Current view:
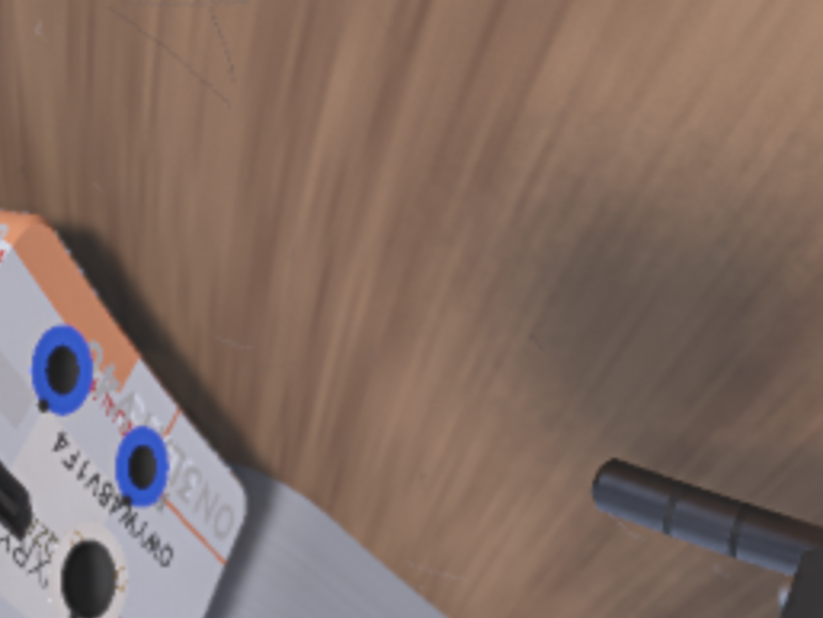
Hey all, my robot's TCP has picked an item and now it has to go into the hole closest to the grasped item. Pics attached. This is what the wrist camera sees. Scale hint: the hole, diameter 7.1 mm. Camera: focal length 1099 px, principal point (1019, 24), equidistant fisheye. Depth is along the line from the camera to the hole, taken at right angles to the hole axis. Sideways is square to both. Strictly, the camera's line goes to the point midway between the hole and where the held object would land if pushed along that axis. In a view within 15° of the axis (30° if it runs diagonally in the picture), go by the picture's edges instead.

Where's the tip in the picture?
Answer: (599, 481)
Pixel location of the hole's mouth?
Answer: (62, 370)
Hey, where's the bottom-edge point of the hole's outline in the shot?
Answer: (59, 395)
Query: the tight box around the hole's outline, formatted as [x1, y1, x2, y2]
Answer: [45, 344, 79, 395]
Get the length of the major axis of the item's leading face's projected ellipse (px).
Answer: 38 px
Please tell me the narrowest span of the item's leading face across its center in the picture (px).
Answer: 13 px
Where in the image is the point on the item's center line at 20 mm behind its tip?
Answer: (768, 539)
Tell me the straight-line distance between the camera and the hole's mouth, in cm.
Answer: 17.3 cm
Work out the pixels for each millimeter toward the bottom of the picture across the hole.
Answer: 7.1
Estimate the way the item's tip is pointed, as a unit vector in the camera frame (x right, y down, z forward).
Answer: [-0.97, -0.23, 0.07]
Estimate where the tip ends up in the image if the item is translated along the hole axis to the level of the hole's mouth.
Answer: (81, 394)
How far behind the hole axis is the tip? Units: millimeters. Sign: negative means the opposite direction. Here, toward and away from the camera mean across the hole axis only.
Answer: 4
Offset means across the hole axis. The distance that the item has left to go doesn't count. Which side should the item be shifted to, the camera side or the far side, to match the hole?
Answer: The camera side, 4 mm.
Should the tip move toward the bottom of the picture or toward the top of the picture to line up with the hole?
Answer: Up
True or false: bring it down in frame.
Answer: False
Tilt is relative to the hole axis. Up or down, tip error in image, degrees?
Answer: Up 14.8°
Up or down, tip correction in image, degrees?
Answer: Down 14.8°
